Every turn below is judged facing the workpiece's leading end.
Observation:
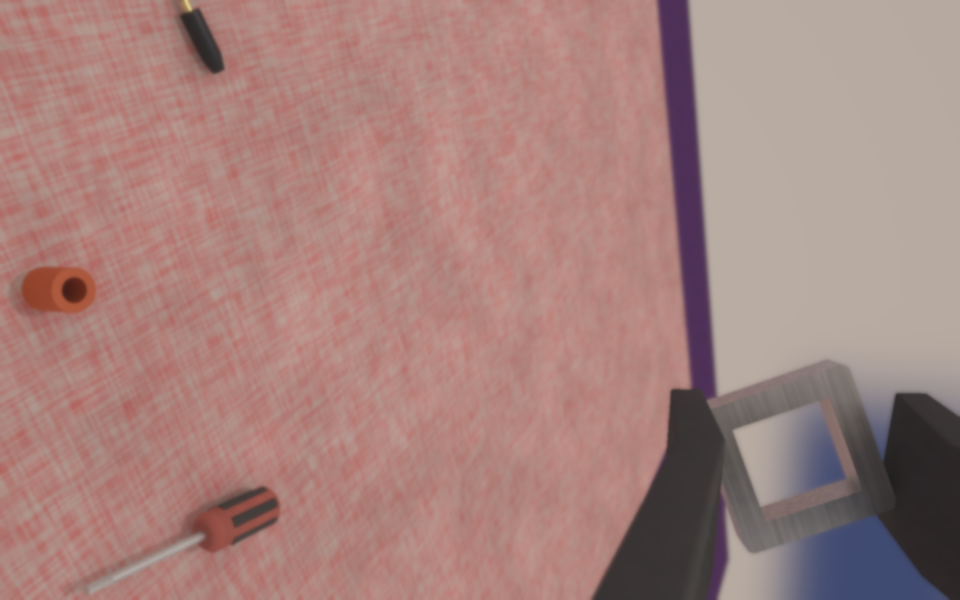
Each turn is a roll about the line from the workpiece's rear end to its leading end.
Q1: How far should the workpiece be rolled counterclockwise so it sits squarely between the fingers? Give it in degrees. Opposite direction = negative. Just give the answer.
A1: 21
